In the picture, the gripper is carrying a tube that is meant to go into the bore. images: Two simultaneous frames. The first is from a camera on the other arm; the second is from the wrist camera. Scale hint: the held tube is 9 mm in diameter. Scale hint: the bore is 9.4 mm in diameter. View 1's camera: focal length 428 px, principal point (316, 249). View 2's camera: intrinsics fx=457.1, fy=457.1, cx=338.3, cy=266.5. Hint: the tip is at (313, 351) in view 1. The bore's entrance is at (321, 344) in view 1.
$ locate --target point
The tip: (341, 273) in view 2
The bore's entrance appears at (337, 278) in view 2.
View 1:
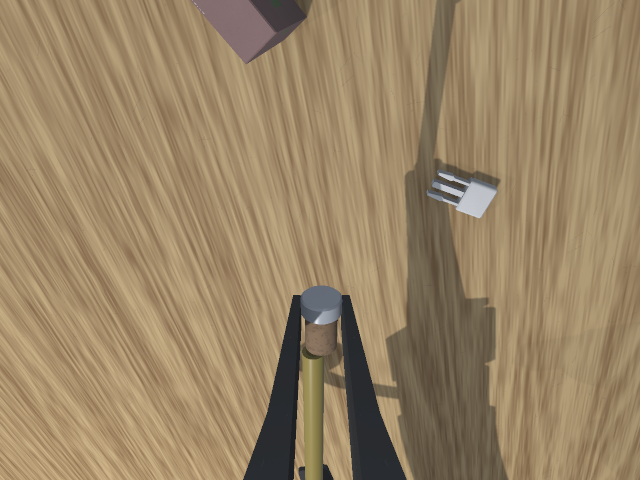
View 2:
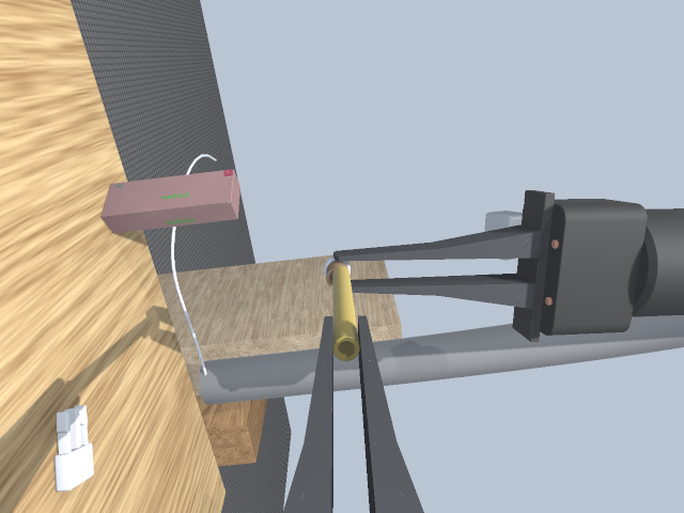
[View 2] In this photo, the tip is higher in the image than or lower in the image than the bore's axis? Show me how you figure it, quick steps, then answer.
Tip at (341, 273), bore at (337, 278)
Gap along the axis ≈ 2.0 mm
Pushed straight in, it lands at (341, 272)
Its miss has a component of 5.5 px up in the image
Scale that way ≈ 1.75 px/mm
Offset = 5.5 / 1.75 = 3.1 mm
Answer: higher
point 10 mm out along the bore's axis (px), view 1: (320, 362)
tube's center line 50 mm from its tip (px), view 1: (313, 430)
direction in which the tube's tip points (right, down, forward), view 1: [0.00, -0.86, -0.52]
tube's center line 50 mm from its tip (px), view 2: (343, 302)
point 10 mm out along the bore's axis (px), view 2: (337, 283)
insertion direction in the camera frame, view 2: [-0.01, -0.24, 0.97]
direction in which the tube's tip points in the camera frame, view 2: [-0.01, -0.24, 0.97]
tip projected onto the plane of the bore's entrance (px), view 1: (313, 347)
